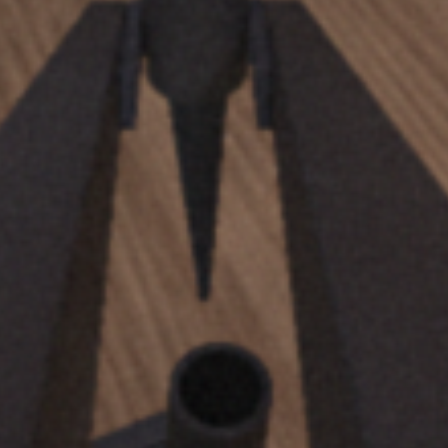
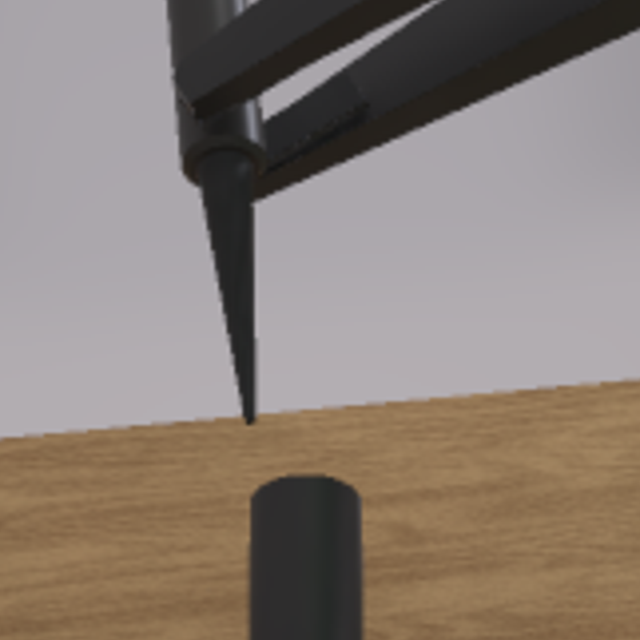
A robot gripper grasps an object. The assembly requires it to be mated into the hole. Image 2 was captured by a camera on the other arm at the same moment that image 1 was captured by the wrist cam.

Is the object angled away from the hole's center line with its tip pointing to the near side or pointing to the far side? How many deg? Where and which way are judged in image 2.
2.2° to the far side

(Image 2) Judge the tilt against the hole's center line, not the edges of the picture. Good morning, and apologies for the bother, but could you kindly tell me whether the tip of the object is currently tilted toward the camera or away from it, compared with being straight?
Away

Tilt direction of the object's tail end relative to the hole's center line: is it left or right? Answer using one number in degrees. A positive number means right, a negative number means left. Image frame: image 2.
-6.0

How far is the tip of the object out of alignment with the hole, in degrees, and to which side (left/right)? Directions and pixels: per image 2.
6.0 degrees, right
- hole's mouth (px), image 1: (220, 388)
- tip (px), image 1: (204, 296)
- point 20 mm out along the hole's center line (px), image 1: (228, 299)
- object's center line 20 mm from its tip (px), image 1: (200, 186)
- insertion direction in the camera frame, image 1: [-0.04, 0.75, 0.66]
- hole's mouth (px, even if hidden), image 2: (306, 502)
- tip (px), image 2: (250, 421)
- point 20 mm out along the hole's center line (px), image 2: (306, 361)
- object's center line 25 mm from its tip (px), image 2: (233, 251)
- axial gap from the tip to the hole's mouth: 1.05 cm
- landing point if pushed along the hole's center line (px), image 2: (249, 497)
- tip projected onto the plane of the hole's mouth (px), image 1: (201, 342)
